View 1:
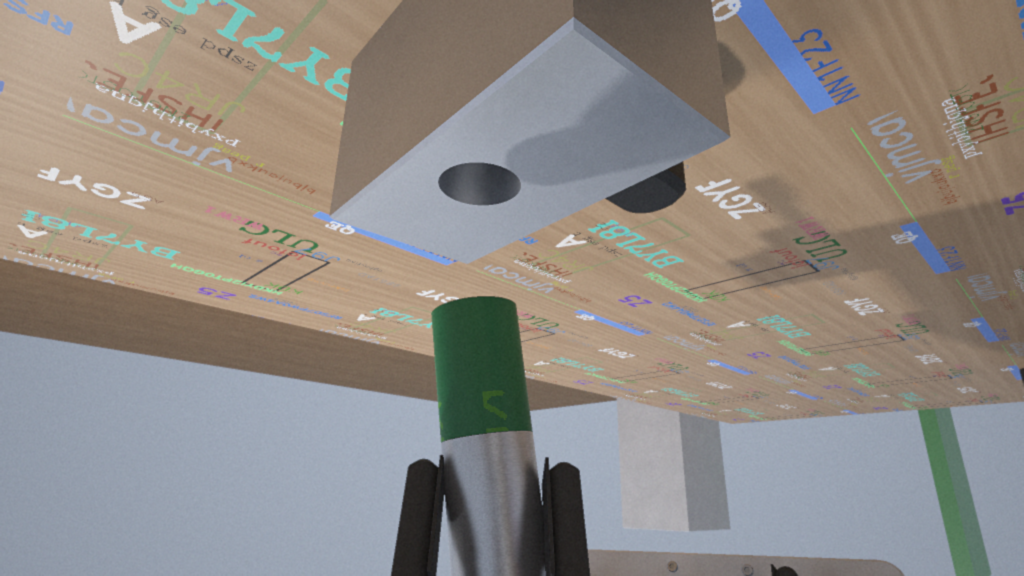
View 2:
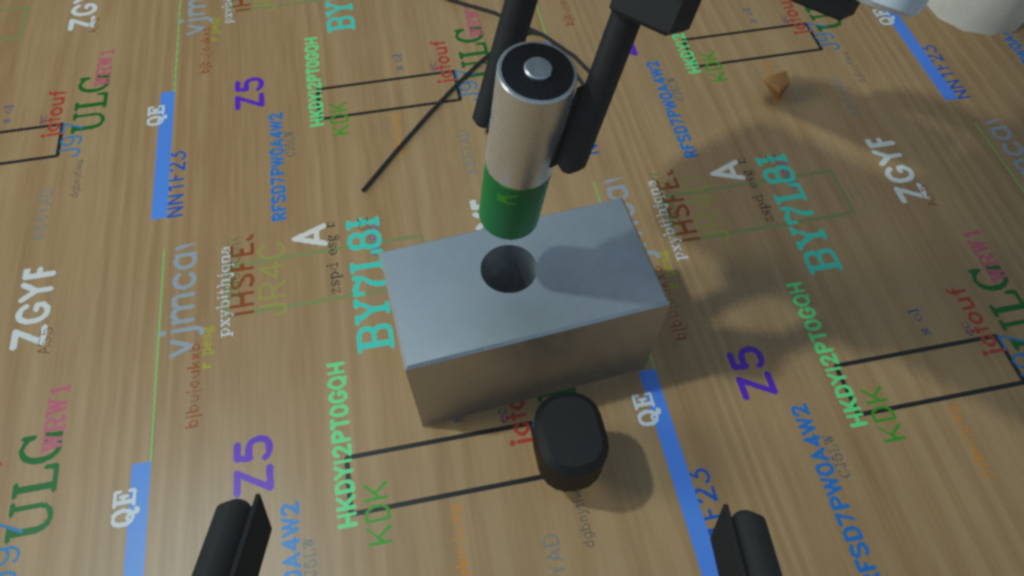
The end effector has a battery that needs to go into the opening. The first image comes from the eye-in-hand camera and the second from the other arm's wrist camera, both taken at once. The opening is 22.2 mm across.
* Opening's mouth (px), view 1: (479, 185)
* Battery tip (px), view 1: (474, 309)
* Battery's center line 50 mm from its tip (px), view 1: (496, 529)
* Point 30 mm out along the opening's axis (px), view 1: (475, 290)
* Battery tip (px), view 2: (508, 213)
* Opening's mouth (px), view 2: (508, 268)
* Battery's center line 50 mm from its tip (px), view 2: (527, 120)
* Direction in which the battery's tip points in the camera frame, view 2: [-0.11, 0.43, 0.90]
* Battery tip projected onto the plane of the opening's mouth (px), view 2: (508, 268)
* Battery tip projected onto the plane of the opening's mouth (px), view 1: (479, 184)
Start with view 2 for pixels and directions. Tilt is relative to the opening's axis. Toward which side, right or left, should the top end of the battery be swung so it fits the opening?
left
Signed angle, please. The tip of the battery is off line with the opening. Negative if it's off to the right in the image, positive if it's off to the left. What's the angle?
6°
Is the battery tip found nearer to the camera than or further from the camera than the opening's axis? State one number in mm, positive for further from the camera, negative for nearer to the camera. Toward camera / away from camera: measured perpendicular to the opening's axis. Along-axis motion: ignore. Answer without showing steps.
+0.2
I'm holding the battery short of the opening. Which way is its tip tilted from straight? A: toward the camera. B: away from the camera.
B
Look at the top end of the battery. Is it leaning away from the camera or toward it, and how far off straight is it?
Toward the camera, 5 degrees
